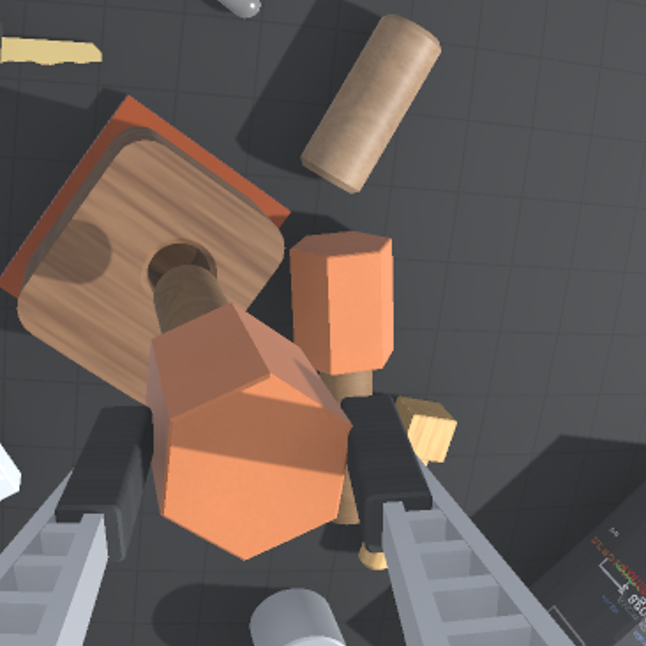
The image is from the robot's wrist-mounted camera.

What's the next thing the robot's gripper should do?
It's lined up and straight, so push it straight in.

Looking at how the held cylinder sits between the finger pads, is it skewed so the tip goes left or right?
left

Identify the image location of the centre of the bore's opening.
x=179, y=275

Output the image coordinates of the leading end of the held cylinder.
x=187, y=297

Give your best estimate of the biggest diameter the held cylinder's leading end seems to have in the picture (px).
68

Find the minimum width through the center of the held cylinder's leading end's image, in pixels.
65

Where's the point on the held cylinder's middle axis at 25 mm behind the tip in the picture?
x=200, y=329

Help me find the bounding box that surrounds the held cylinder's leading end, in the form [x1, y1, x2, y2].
[153, 264, 221, 329]

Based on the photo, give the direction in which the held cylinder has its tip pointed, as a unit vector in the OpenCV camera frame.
[-0.16, -0.21, 0.97]

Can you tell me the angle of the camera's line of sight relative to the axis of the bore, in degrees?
16

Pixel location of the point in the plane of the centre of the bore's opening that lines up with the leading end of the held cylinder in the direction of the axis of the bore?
x=179, y=275

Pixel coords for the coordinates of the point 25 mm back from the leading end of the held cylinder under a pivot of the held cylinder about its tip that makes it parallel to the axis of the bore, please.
x=199, y=329

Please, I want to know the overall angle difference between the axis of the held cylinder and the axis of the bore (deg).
0
